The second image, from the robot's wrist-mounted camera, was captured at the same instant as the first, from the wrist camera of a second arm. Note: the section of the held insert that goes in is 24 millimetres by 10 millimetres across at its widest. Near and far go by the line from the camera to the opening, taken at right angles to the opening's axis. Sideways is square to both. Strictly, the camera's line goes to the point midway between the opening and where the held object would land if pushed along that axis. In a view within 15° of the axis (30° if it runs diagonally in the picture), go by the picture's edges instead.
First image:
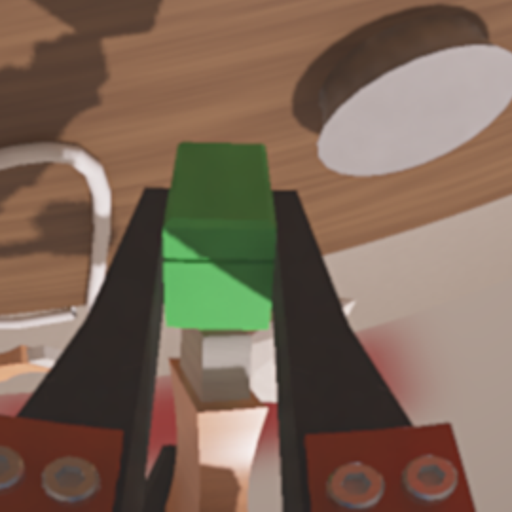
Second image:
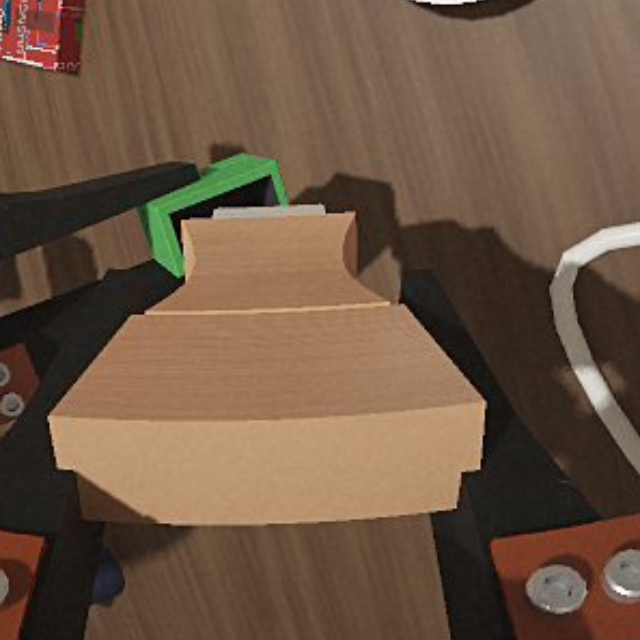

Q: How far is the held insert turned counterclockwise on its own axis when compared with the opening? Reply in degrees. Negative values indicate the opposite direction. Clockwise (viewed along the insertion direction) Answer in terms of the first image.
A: -14
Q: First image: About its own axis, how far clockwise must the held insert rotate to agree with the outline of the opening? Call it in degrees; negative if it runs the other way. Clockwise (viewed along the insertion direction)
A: -14
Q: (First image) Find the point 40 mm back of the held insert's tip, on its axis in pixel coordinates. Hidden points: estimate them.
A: (209, 476)
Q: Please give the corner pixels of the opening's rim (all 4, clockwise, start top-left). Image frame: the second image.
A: (168, 213), (270, 173), (286, 223), (185, 265)
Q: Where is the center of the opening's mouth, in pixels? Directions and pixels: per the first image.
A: (218, 278)
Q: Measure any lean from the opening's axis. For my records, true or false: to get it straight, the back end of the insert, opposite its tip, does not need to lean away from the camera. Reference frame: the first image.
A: False
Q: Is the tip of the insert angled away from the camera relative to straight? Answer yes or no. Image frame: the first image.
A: yes
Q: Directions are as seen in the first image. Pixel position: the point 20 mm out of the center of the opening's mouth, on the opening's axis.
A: (216, 348)
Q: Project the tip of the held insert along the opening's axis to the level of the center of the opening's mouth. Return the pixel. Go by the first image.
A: (215, 267)
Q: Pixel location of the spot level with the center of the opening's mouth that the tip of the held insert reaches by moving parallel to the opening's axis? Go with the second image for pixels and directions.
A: (243, 216)
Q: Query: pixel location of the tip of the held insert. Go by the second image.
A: (269, 226)
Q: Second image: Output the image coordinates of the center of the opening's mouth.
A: (228, 219)
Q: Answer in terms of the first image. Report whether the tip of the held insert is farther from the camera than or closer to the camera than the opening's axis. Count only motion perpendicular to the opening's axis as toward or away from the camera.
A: Farther
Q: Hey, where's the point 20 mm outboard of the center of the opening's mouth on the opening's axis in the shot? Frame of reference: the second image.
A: (262, 234)
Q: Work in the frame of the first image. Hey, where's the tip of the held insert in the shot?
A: (214, 321)
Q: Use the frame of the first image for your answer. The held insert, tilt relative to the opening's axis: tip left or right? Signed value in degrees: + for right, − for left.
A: 0
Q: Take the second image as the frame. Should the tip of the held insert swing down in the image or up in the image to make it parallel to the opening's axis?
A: Down
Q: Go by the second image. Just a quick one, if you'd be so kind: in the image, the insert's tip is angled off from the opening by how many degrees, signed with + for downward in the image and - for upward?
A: -17°
